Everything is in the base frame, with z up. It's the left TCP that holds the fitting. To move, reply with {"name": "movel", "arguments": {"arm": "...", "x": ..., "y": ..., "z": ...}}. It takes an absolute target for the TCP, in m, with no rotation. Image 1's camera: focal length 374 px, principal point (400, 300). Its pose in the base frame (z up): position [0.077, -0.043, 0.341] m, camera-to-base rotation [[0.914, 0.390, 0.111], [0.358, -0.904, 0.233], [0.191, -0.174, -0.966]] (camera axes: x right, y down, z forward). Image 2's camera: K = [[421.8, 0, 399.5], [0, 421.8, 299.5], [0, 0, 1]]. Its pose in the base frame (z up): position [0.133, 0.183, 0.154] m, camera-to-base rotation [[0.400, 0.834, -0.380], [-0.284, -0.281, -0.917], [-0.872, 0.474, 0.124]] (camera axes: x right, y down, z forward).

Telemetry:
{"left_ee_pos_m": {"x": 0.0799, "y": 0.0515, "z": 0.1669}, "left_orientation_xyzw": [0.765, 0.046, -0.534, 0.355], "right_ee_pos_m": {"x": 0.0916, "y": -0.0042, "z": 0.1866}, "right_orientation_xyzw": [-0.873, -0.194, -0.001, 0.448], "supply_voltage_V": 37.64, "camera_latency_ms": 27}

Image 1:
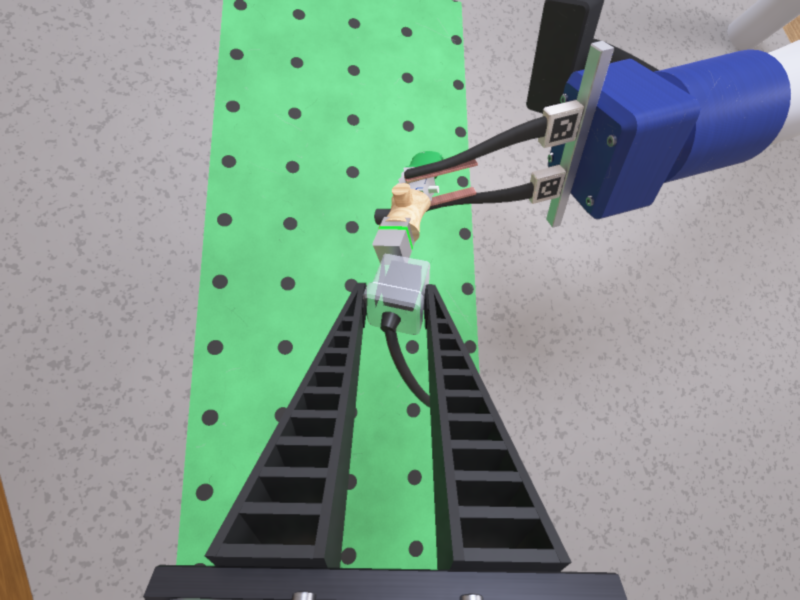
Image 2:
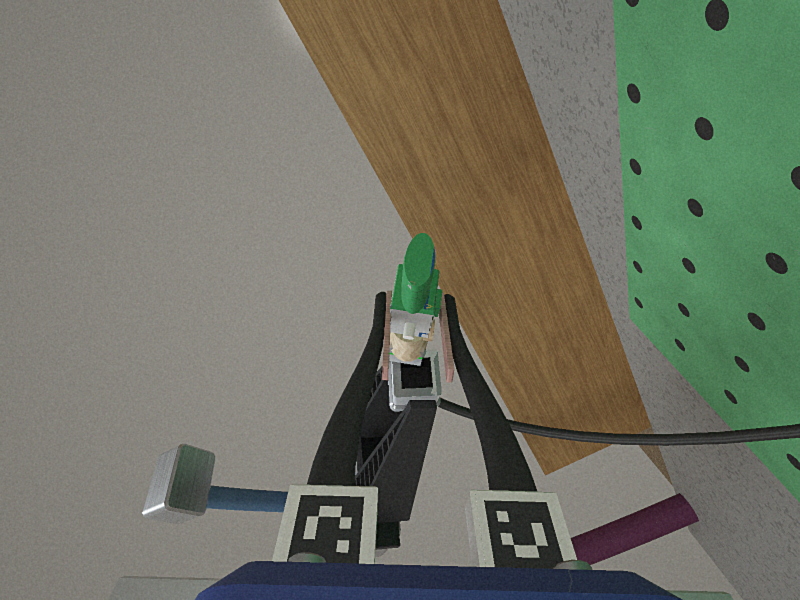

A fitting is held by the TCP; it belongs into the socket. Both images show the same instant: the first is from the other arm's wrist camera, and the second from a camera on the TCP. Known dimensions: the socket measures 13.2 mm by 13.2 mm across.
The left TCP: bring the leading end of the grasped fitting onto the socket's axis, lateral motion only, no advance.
{"name": "movel", "arguments": {"arm": "left", "x": 0.0898, "y": 0.0514, "z": 0.1667}}

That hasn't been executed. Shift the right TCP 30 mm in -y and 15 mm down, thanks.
{"name": "movel", "arguments": {"arm": "right", "x": 0.0916, "y": -0.0342, "z": 0.1716}}
